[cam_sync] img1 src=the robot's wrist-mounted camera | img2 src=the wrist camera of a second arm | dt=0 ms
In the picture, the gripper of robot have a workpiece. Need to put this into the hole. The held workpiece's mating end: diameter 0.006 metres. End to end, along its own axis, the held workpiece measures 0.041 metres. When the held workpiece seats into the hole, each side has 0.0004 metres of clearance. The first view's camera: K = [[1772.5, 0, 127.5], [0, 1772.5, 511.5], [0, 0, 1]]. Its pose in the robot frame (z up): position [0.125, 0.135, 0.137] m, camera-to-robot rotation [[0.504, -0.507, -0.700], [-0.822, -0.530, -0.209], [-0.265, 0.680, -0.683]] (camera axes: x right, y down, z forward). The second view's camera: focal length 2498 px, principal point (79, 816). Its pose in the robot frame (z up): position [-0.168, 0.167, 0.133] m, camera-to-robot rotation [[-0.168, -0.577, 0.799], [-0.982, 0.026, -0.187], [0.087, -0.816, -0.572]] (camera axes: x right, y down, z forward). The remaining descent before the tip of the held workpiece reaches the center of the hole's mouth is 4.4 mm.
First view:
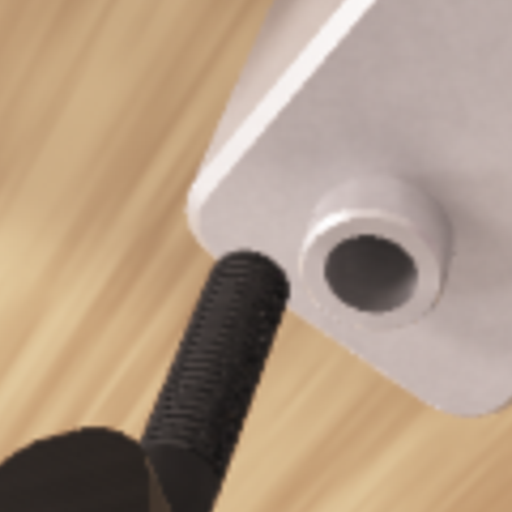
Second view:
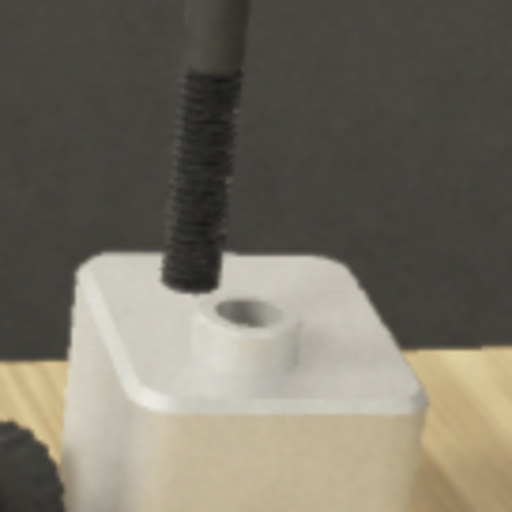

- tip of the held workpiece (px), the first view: (250, 283)
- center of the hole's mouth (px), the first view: (371, 274)
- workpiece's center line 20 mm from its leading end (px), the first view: (179, 467)
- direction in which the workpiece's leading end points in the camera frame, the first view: [0.27, -0.67, 0.70]
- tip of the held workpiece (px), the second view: (190, 283)
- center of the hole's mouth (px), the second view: (249, 312)
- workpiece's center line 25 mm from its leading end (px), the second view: (216, 21)
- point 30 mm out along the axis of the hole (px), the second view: (290, 7)
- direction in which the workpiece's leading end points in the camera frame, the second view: [-0.07, 0.82, 0.56]
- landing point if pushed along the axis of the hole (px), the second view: (184, 326)
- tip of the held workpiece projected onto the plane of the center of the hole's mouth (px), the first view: (263, 246)
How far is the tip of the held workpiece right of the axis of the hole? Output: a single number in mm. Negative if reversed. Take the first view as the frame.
-7.9
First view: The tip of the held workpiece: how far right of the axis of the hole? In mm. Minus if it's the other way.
-7.9
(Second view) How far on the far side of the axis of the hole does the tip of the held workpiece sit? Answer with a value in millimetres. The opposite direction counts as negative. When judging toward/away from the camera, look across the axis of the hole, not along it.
-5.1
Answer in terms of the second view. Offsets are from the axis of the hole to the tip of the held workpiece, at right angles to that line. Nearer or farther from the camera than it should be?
nearer
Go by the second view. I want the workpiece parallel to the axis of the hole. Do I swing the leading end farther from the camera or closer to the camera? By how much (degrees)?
0 degrees
